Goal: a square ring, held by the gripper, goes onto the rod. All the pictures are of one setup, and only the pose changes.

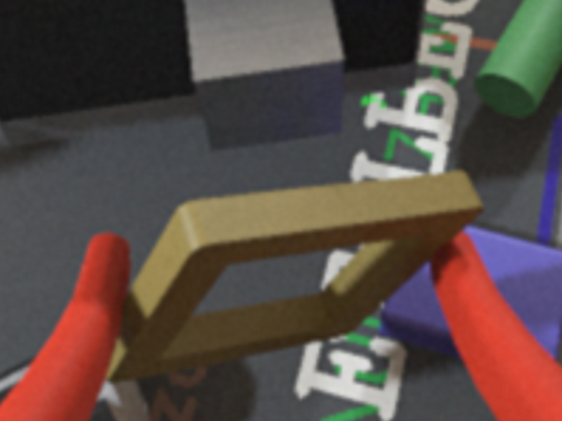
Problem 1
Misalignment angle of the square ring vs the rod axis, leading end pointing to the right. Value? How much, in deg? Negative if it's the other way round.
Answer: -11.8
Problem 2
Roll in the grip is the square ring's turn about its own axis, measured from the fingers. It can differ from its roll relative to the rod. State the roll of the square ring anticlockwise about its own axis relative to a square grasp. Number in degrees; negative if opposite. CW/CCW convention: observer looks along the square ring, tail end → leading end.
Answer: -21.6
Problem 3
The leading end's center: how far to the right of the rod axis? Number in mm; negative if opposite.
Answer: -3.5
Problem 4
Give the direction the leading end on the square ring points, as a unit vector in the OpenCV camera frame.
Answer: [-0.30, -0.80, 0.51]

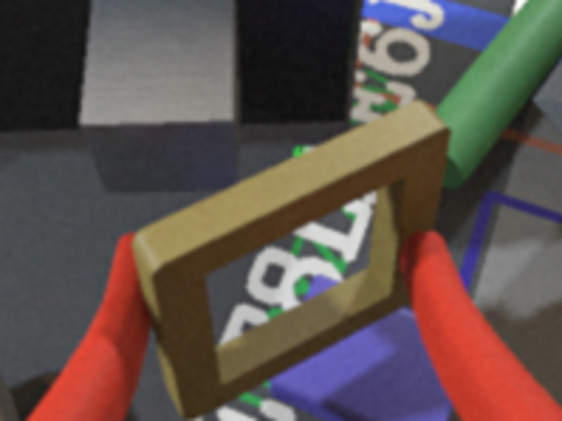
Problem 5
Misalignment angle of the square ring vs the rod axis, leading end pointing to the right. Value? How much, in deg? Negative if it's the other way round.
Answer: -28.2
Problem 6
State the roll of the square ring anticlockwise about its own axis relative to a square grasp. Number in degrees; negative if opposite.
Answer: 3.0
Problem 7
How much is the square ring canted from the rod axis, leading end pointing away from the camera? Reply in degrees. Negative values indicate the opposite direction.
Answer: 12.4
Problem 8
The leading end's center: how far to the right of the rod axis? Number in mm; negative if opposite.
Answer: 19.5
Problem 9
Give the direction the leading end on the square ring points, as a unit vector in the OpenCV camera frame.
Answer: [-0.47, -0.63, 0.62]

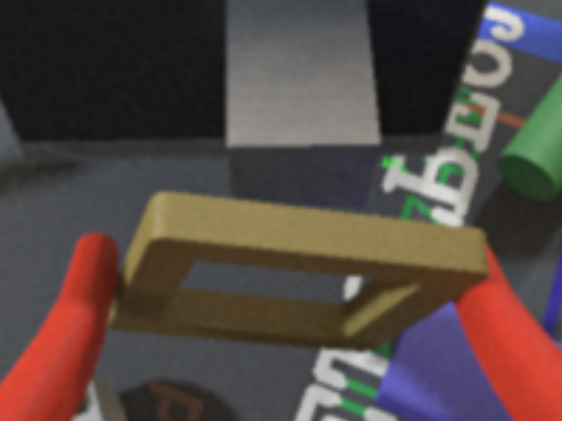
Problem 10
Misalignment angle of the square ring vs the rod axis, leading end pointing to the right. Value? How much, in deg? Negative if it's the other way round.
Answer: 1.8
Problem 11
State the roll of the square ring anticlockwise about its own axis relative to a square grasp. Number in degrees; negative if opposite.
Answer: -14.3
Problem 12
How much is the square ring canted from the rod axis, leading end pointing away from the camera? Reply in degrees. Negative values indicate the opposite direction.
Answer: -2.2
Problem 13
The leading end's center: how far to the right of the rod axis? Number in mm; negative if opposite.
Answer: -4.1
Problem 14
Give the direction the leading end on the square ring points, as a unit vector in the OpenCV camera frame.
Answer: [0.03, -0.87, 0.49]

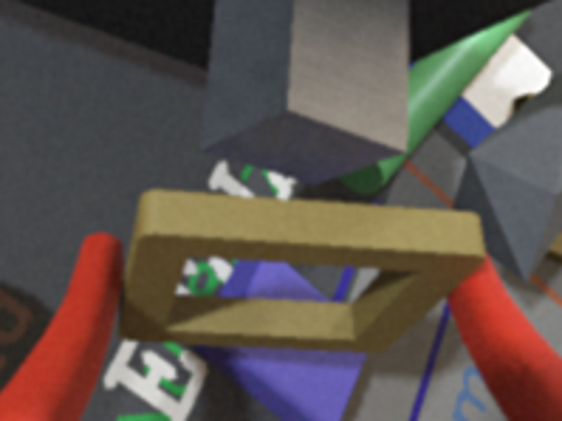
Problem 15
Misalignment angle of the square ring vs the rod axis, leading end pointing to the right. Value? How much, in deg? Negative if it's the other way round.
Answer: -5.3
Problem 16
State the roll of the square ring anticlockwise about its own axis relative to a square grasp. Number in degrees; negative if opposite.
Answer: -10.5
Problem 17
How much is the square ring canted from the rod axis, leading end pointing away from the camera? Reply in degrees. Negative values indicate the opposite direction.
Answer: 7.3
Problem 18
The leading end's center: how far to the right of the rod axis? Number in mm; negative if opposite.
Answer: -2.3
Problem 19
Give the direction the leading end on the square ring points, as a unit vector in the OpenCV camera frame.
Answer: [0.00, -0.85, 0.52]

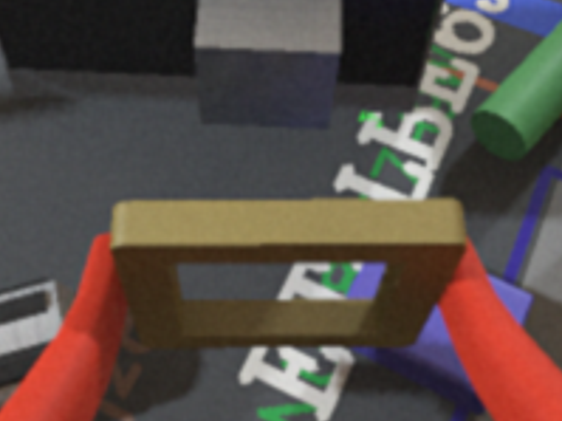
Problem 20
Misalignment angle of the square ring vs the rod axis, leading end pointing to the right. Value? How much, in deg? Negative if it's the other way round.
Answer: -3.9
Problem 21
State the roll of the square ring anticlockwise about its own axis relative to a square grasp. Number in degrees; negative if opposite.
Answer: 0.0
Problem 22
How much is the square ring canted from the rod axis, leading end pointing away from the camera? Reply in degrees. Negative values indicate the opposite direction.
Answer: -2.3
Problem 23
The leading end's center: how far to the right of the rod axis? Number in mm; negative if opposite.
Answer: 3.8
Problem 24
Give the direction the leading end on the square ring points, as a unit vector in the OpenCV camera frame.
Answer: [0.00, -0.85, 0.52]

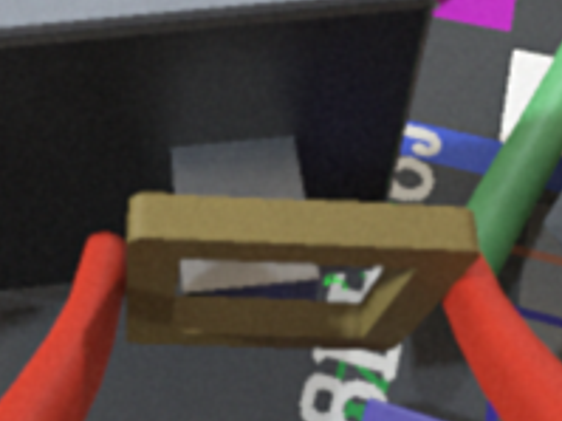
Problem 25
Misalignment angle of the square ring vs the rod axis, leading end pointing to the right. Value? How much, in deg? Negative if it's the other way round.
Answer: 6.4
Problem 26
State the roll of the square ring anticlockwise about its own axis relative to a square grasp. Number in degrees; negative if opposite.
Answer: -6.9
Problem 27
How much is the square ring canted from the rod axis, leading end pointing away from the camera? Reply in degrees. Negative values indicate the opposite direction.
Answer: -5.6
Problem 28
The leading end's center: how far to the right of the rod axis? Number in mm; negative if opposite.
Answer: 6.0
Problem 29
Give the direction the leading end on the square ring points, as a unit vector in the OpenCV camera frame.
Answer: [0.00, -0.85, 0.52]

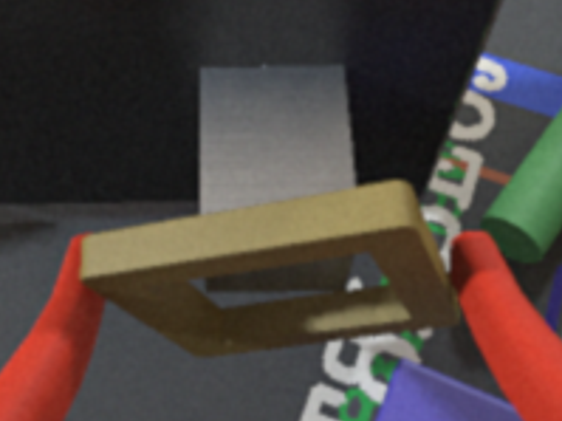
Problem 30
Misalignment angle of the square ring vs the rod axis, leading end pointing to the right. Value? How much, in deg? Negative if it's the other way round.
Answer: -1.1
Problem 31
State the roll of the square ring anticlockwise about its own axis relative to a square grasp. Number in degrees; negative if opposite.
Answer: 18.9
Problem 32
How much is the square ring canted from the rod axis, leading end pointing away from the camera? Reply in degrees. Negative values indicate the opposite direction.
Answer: -0.6
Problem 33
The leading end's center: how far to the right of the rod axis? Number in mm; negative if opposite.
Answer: 1.0
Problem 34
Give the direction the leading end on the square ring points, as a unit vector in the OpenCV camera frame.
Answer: [-0.03, -0.86, 0.51]

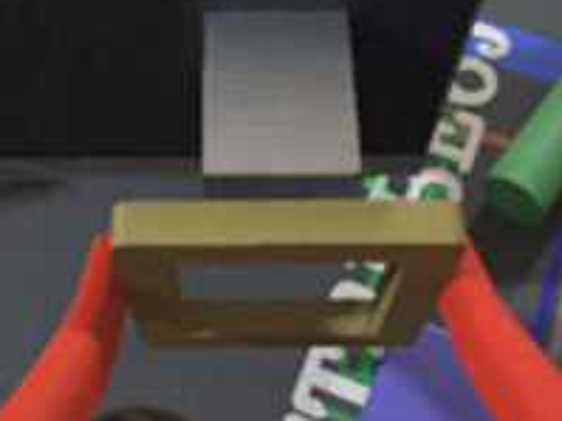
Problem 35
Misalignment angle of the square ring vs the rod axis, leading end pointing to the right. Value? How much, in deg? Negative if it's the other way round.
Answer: 0.0
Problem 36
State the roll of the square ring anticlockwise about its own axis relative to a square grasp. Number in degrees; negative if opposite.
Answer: 0.0
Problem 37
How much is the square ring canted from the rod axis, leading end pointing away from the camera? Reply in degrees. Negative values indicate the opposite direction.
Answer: 0.0
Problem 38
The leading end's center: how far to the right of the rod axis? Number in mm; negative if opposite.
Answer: 0.0
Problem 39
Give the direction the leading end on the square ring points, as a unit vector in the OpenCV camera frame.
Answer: [0.00, -0.85, 0.52]
